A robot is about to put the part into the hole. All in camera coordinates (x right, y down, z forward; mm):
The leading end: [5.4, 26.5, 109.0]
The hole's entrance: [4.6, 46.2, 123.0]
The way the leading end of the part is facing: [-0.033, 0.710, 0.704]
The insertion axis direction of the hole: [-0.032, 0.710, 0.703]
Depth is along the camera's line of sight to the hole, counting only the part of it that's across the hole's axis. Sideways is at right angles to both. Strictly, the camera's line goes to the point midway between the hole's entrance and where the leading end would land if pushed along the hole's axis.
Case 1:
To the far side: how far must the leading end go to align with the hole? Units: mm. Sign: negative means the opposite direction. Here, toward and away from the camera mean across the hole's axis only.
-3.8
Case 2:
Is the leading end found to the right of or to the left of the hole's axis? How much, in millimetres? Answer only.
0.5 mm left
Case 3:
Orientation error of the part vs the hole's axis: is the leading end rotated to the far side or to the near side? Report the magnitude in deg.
0°
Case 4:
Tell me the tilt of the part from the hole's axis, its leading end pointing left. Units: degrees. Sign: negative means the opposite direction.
0
